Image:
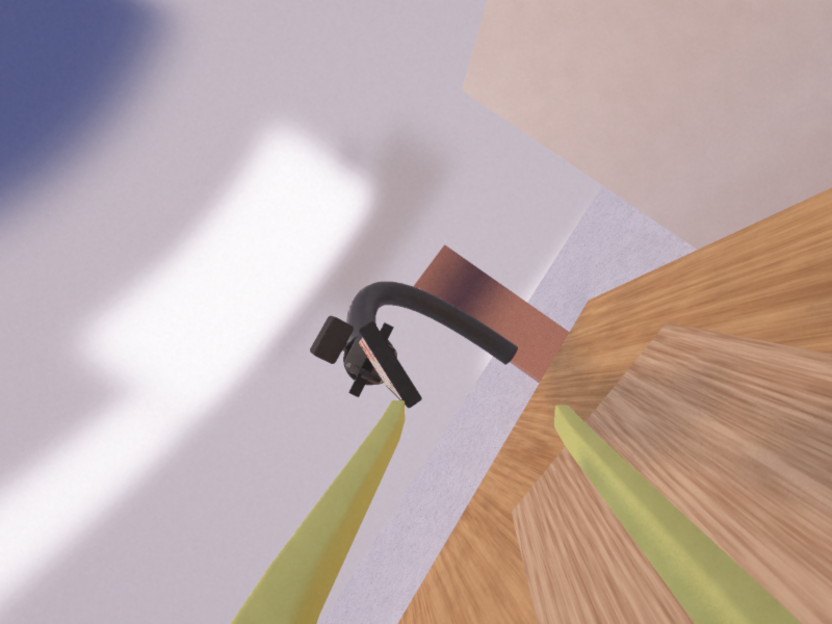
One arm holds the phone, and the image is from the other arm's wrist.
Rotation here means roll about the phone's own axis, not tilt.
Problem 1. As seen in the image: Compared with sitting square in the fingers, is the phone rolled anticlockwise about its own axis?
No

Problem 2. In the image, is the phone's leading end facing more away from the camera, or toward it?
Toward

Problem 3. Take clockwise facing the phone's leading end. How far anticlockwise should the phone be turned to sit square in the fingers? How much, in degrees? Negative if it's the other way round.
31
